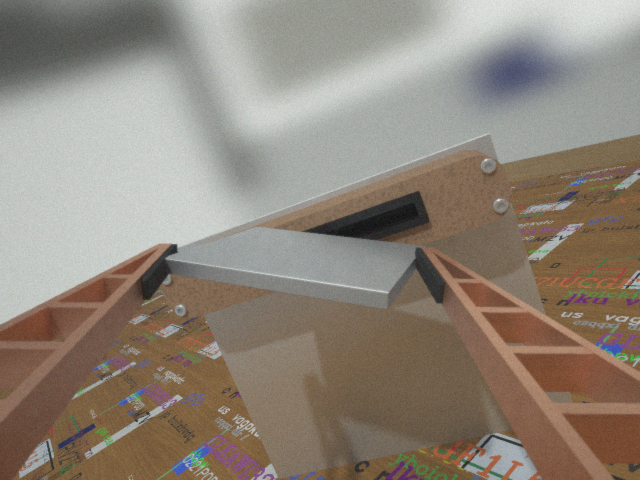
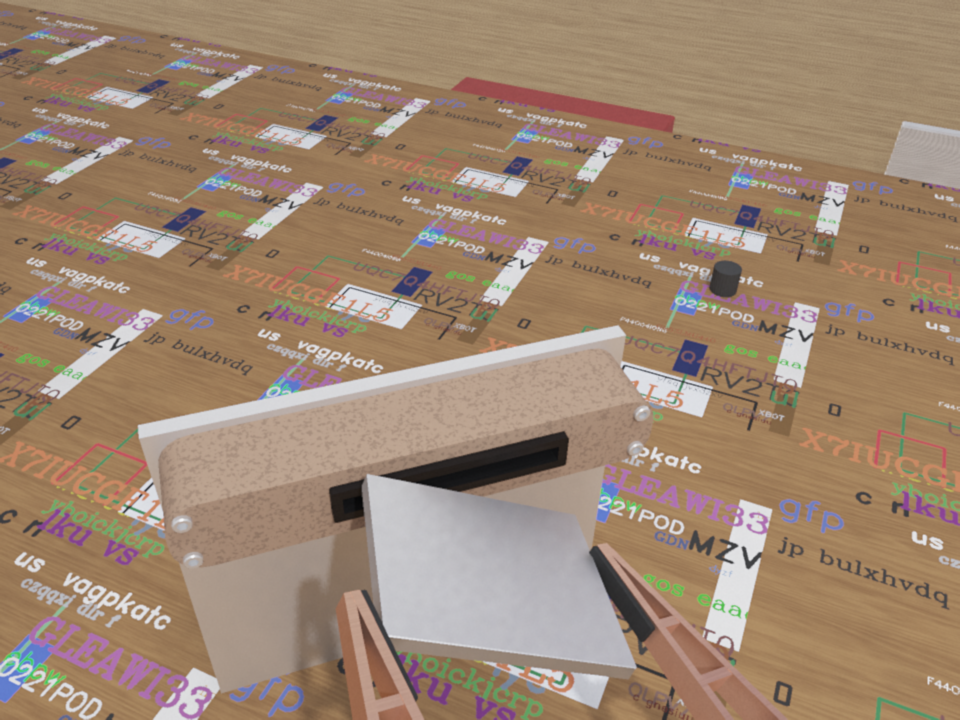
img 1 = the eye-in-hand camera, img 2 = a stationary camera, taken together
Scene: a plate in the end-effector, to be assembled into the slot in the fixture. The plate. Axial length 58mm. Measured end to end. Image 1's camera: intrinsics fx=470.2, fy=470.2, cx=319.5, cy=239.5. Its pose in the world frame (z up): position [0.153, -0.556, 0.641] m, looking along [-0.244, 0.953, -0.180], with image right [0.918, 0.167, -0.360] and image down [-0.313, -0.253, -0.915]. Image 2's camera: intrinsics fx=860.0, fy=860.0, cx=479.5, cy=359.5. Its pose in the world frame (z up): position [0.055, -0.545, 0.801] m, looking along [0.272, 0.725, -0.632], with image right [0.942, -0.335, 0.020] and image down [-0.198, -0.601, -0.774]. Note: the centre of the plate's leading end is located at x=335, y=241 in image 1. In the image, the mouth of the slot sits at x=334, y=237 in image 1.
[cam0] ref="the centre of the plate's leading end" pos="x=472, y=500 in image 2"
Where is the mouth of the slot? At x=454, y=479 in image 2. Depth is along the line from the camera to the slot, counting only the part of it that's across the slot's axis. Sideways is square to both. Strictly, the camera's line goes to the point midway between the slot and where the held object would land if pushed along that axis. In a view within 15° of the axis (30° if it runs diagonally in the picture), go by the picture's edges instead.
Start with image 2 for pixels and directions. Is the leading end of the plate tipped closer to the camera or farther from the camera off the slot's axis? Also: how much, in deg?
Farther, 9.6°

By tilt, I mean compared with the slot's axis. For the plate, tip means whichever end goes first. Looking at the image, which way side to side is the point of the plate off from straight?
Right

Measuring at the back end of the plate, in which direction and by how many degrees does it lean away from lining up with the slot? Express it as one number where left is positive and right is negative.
+6.8°

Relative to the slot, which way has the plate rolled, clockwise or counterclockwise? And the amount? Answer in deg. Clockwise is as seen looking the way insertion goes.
Clockwise, 22.9°

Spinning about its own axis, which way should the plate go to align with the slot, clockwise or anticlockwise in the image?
It should go anticlockwise.
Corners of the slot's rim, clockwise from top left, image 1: x=255, y=256, x=414, y=202, x=419, y=217, x=261, y=270
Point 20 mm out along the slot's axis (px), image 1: x=326, y=251
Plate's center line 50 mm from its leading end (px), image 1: x=278, y=274
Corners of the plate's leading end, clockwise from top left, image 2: x=366, y=473, x=575, y=514, x=568, y=525, x=361, y=486
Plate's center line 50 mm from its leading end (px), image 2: x=507, y=632
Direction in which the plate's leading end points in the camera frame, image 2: [-0.18, -0.52, 0.83]
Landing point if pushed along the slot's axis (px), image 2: x=461, y=476
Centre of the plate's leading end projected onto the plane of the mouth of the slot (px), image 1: x=338, y=235

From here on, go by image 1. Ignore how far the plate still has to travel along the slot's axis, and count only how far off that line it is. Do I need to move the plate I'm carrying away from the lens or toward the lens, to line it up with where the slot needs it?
I need to move it away from the lens.

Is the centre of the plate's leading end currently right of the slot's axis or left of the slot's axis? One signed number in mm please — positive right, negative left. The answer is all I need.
1
